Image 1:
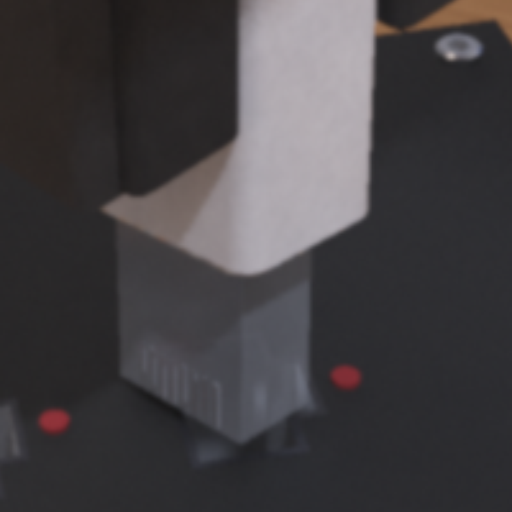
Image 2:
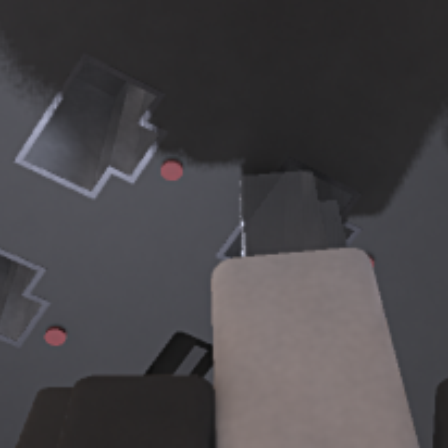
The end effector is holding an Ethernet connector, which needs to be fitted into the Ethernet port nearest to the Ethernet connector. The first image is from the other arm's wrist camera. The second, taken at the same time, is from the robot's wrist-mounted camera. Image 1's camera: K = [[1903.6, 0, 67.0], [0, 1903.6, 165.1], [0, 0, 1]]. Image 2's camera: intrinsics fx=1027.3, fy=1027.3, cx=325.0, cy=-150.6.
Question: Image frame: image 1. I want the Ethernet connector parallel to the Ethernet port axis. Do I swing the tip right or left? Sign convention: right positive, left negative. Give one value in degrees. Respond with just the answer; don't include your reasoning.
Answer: 0
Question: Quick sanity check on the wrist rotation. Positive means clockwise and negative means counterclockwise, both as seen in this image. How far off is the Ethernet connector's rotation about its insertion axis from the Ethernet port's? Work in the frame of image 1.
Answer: -33°
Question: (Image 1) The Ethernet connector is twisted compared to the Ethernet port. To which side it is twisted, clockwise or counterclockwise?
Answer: Counterclockwise
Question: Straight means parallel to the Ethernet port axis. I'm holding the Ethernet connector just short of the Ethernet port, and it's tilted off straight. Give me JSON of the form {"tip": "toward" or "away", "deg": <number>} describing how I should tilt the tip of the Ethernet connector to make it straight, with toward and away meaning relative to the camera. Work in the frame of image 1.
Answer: {"tip": "away", "deg": 6}
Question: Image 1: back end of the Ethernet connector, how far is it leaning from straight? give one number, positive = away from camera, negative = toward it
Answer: +6°
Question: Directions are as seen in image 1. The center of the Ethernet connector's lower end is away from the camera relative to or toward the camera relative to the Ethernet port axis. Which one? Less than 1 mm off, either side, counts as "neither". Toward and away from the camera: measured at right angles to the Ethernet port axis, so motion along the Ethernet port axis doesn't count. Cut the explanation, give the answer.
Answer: neither
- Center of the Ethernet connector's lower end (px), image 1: [212, 392]
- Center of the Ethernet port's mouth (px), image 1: [228, 397]
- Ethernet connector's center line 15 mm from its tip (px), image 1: [212, 203]
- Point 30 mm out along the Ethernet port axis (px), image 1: [227, 25]
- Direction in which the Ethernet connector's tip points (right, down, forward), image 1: [0.04, 0.88, 0.47]
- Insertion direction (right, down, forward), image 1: [0.05, 0.83, 0.56]
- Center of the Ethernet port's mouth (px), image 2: [288, 225]
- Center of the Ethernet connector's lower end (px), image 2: [277, 226]
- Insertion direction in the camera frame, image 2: [-0.04, -0.34, 0.94]
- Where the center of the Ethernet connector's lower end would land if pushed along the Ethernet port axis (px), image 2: [277, 220]
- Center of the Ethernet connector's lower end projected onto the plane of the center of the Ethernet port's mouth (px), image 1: [212, 400]
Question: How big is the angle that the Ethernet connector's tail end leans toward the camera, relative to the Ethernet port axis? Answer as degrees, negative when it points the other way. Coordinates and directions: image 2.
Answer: +4
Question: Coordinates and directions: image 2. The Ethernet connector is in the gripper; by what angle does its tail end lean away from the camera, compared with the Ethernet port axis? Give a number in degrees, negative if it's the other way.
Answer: -4
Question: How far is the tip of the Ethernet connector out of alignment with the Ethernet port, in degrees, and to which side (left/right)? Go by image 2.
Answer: 5 degrees, left
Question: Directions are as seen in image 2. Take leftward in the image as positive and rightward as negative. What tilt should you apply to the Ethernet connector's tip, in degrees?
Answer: -5°
